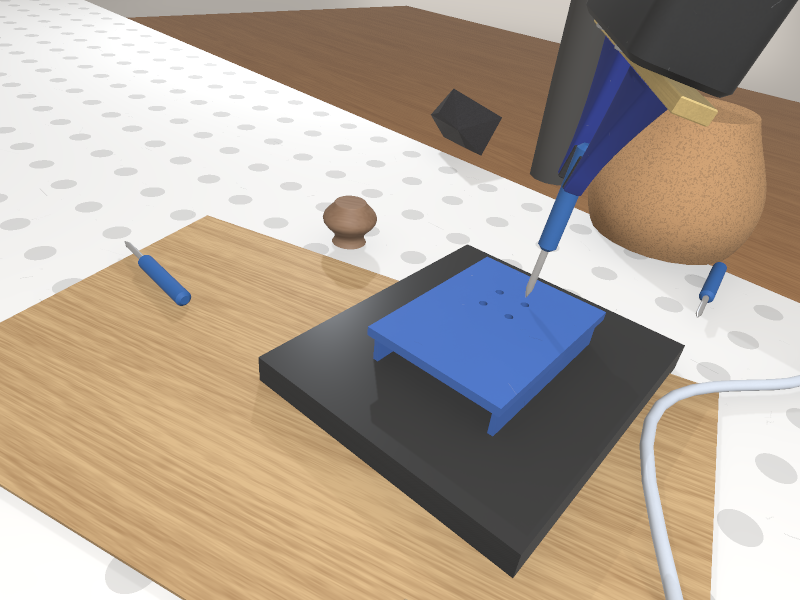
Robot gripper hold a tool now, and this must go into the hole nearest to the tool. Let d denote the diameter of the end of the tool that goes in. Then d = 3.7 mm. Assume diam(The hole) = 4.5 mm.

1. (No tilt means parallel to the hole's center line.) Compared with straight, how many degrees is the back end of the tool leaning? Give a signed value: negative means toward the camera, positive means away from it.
+3°
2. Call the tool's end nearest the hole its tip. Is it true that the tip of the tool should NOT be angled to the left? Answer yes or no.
yes
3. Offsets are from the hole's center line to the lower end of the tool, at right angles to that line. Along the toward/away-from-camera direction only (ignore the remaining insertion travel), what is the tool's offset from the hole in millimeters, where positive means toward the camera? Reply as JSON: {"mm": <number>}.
{"mm": -2}
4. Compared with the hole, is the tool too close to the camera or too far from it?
Too far
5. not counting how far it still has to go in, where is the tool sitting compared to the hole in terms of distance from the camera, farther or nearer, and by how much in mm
farther, 2 mm
